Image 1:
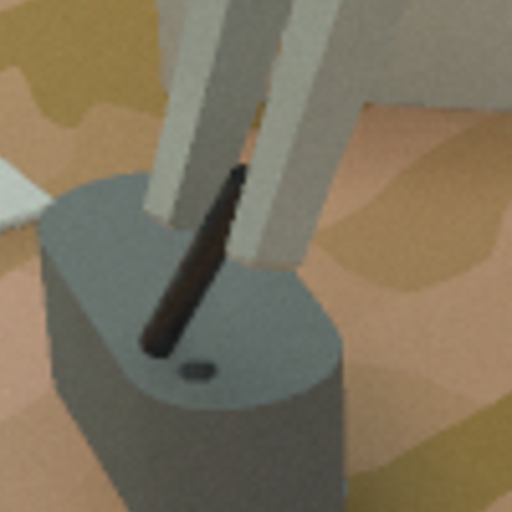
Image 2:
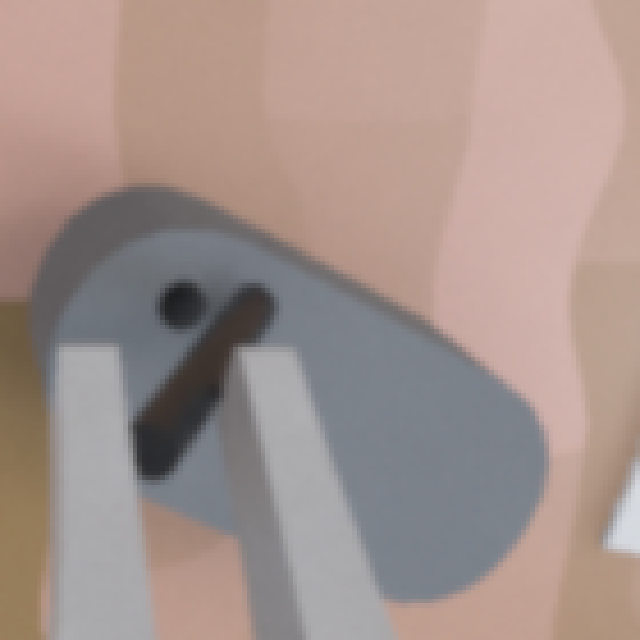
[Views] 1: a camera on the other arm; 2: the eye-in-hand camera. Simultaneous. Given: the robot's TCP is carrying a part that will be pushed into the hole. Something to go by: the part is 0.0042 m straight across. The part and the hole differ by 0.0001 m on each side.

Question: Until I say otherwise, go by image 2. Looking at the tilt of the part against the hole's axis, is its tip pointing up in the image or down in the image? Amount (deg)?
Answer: up, 5 degrees
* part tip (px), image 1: (156, 344)
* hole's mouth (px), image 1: (197, 371)
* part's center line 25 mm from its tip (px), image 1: (237, 199)
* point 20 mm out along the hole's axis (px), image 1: (187, 214)
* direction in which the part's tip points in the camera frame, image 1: [-0.43, 0.56, 0.71]
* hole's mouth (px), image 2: (182, 306)
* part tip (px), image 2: (254, 306)
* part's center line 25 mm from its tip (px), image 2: (163, 430)
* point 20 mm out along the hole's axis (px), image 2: (237, 388)
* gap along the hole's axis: 1.1 mm
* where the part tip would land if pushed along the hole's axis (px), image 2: (250, 303)
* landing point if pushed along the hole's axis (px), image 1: (156, 352)

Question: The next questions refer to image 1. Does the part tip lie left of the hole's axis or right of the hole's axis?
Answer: left
